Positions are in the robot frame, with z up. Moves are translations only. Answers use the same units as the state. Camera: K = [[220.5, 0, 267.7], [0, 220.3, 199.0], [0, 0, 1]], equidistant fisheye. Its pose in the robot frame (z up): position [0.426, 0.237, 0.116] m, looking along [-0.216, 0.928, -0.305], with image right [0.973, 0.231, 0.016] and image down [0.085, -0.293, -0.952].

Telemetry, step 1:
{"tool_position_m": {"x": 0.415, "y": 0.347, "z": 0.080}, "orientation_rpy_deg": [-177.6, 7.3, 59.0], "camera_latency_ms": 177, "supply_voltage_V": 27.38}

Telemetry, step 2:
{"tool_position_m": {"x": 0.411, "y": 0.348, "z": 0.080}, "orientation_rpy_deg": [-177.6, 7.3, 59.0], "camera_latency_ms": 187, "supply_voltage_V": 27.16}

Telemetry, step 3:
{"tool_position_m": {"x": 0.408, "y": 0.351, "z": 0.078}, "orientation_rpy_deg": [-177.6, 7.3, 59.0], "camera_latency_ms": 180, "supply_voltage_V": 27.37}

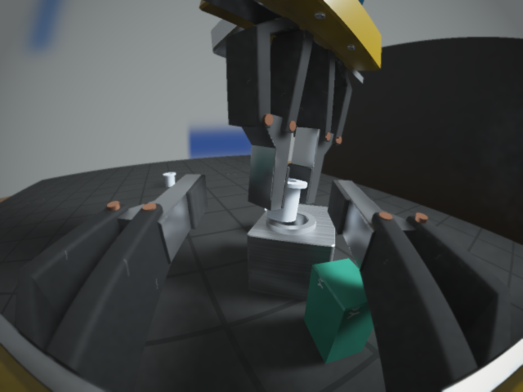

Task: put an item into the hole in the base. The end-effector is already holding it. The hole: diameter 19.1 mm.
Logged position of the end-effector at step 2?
{"x": 0.411, "y": 0.348, "z": 0.080}

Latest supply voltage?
27.37 V
